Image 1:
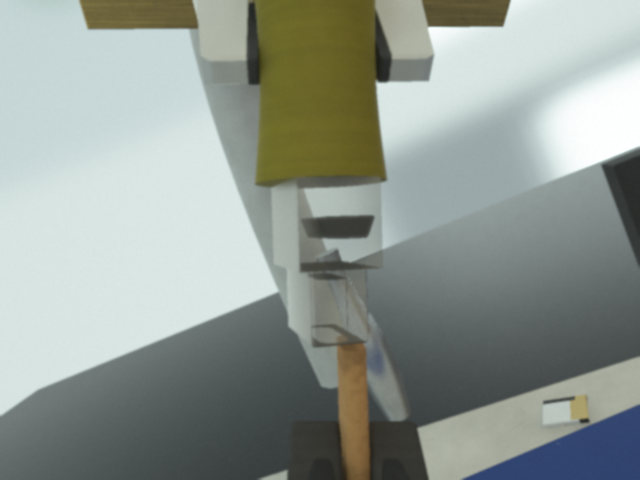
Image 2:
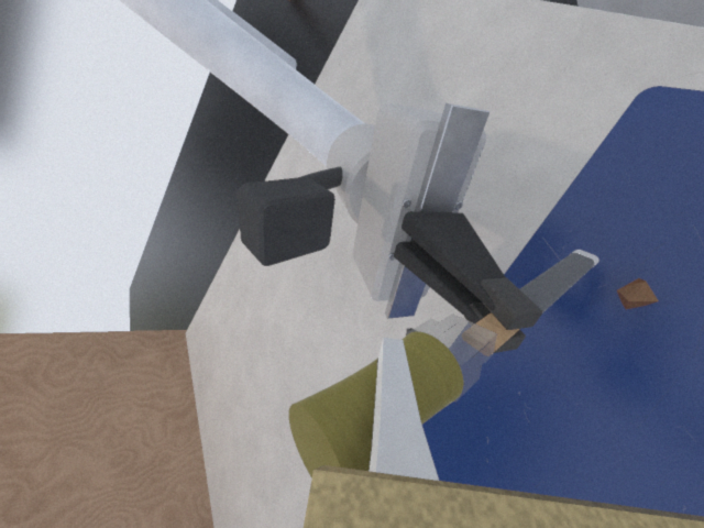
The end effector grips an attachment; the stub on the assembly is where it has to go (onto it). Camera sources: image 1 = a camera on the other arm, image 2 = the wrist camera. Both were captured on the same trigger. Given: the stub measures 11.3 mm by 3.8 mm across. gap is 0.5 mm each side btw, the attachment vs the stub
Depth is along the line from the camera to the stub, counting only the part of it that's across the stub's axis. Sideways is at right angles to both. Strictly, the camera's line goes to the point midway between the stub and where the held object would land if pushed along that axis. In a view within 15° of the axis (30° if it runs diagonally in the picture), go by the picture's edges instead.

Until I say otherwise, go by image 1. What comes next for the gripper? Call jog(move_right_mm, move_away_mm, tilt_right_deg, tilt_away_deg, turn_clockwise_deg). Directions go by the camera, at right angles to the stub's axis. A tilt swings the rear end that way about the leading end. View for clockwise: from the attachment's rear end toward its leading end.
jog(4.0, 2.4, 0, -1, 11)
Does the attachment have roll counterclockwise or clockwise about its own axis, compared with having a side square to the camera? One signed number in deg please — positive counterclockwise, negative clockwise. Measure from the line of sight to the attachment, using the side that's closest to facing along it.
16
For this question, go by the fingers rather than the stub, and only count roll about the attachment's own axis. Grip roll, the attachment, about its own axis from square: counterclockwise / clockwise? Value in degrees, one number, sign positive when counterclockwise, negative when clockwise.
11
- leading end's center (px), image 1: (325, 334)
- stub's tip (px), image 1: (350, 342)
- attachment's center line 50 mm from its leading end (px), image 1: (315, 15)
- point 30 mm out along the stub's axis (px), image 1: (344, 157)
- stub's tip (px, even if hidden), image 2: (475, 343)
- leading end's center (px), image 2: (471, 333)
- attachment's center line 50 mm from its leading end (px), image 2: (361, 418)
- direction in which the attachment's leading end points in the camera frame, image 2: [0.75, -0.23, 0.62]
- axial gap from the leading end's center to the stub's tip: 2 mm
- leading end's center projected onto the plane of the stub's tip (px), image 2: (474, 331)
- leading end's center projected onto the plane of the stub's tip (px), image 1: (326, 346)
